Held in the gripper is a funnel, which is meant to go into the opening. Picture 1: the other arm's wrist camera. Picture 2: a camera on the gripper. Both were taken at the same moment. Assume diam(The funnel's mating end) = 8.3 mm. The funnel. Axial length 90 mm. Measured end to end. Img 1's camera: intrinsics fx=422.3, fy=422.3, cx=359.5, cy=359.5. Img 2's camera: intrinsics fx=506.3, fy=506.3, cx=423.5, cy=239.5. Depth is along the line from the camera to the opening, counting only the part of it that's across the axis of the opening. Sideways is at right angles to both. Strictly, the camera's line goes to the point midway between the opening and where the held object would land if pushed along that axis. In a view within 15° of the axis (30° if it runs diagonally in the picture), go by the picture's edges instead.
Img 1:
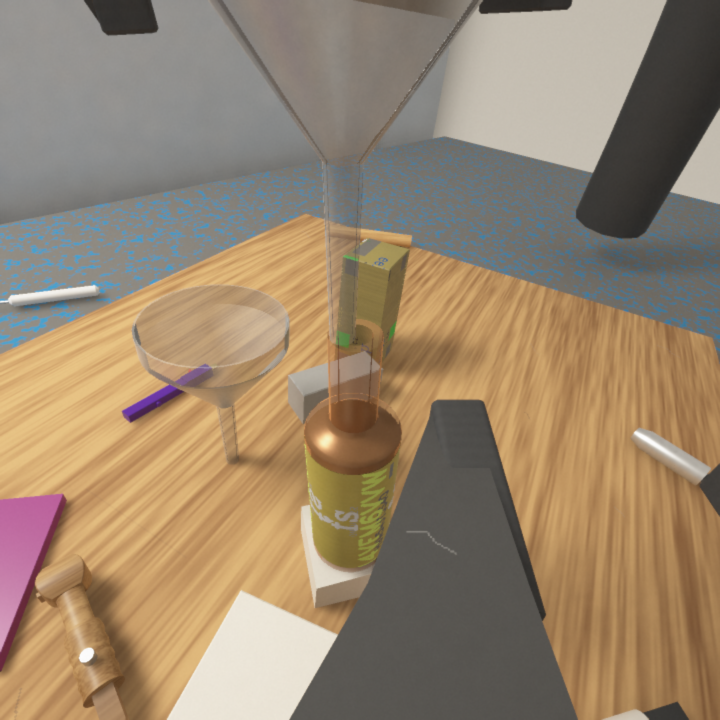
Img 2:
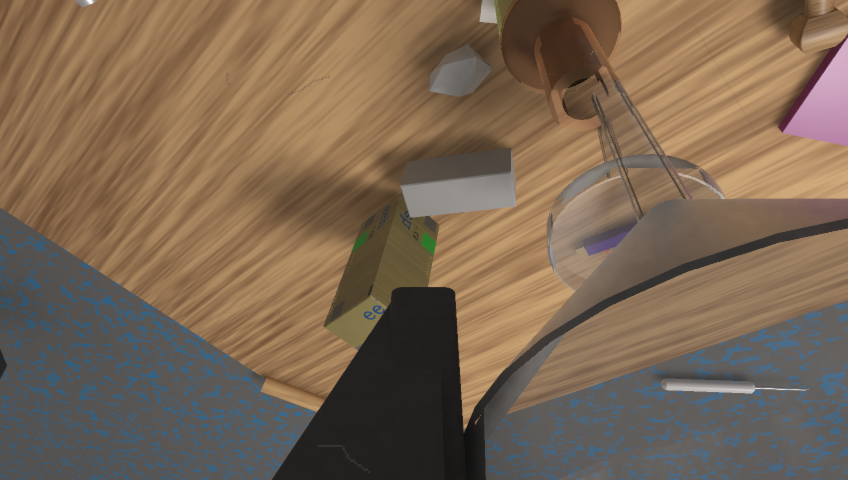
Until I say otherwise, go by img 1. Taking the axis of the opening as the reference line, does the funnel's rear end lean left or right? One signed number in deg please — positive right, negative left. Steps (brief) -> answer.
Tip at (342, 337)
50 mm back along its center line: (343, 121)
If it were straight, that would be at (343, 121)
The difference has a component of 0.0 px right
At about 5.39 px/mm, that's 0.0 / 5.39 = 0.0 mm
Its rear end leans asin(0.0 / 50) = 0° that way
Final answer: 0

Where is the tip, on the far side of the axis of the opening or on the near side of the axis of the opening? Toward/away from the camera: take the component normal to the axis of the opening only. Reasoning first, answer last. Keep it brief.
Img 1: tip at (342, 337), opening at (355, 334)
Img 2: tip at (607, 94), opening at (585, 99)
Let g be the gap along the axis, d the offset away from img 1's camera, and s the offset to the right in img 1
s ≈ -3.4 mm
In img 1 it looks -1.0 mm out along the axis: 0.81 g + 0.59 d + 0.01 s = -1.0
In img 2 it looks 4.4 mm across the axis (right is positive): -0.76 d - 0.65 s = 4.4
Solving: g = 0.9 mm, d = -2.9 mm
Final answer: near side
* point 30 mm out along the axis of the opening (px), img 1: (358, 225)
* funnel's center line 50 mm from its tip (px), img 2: (686, 253)
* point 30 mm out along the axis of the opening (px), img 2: (617, 176)
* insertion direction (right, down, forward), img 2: [0.06, -0.65, 0.76]
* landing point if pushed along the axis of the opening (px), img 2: (606, 92)
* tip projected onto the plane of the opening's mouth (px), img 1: (342, 340)
